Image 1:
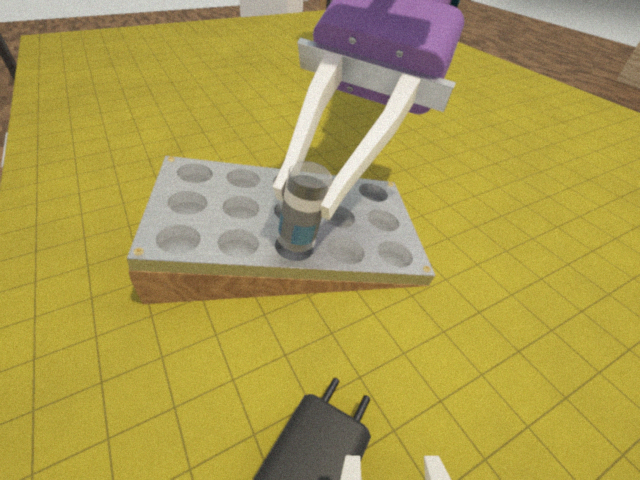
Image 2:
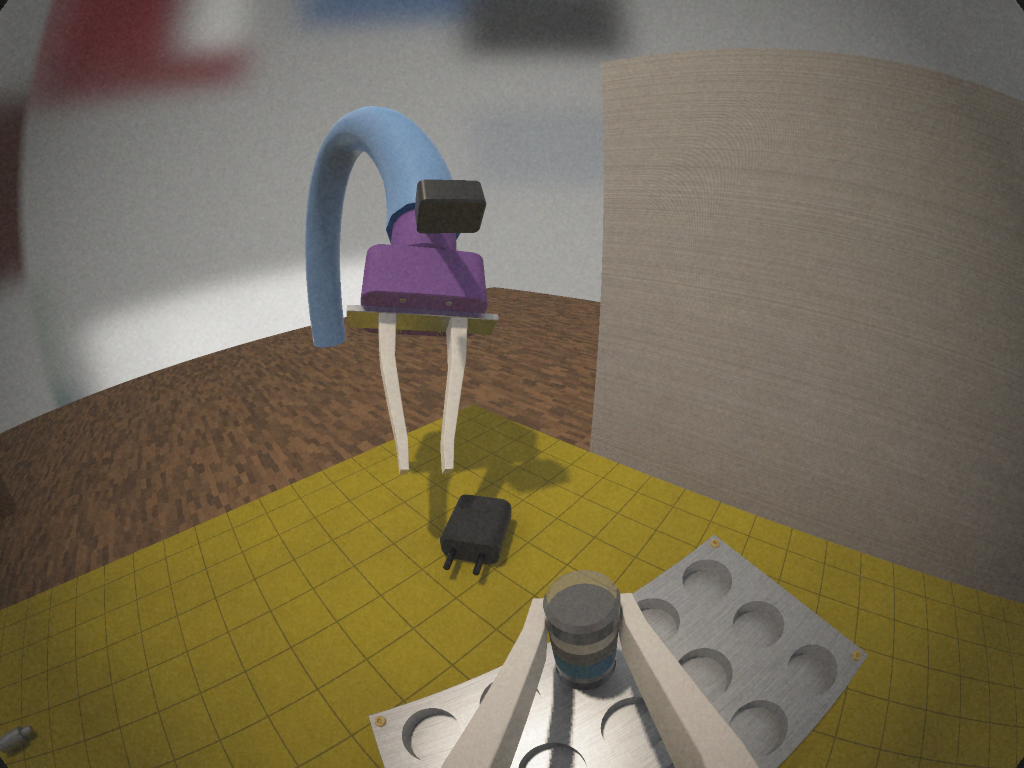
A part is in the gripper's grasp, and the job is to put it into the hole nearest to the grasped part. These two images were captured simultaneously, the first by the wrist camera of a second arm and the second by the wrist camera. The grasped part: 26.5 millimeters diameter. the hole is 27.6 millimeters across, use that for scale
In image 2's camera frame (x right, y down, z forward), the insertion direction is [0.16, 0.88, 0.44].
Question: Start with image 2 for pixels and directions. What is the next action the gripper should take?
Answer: It's lined up and straight, so slide it straight in.
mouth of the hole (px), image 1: (294, 246)
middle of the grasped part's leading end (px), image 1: (295, 240)
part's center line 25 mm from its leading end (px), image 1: (301, 212)
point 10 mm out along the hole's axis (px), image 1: (296, 236)
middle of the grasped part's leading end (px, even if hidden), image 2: (585, 658)
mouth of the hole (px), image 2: (585, 663)
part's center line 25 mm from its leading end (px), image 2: (584, 636)
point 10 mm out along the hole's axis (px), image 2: (585, 655)
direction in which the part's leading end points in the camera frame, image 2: [0.16, 0.88, 0.45]
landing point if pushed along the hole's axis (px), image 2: (585, 663)
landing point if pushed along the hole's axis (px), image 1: (294, 246)
